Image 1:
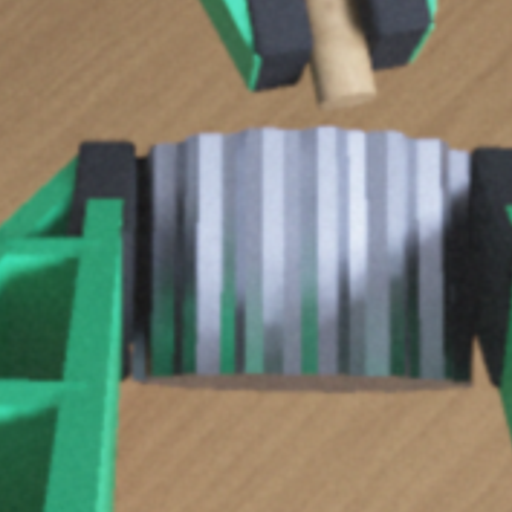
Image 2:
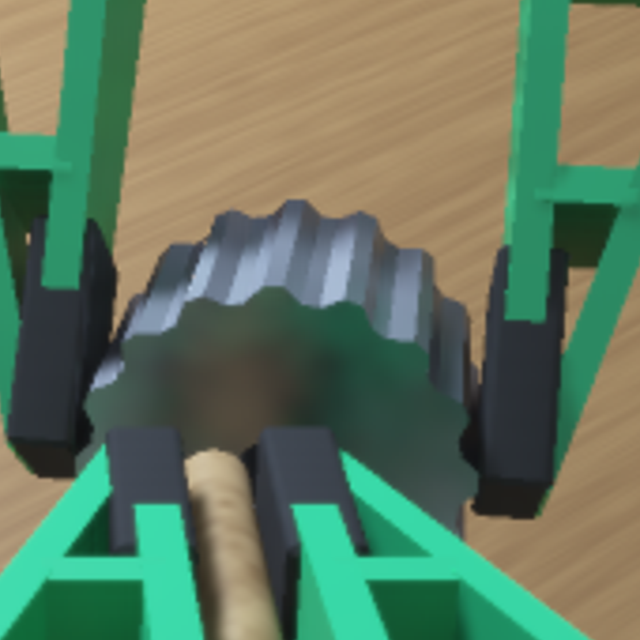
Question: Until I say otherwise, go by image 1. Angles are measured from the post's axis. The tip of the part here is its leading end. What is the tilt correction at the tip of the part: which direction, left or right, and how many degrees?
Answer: Left, 11°
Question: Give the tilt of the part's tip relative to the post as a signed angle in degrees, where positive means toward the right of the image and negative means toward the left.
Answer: +11°
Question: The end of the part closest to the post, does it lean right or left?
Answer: It leans right.
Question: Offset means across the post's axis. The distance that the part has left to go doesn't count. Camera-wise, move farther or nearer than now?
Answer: Nearer
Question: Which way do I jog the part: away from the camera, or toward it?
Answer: toward
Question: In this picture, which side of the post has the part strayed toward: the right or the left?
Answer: It has strayed toward the left.
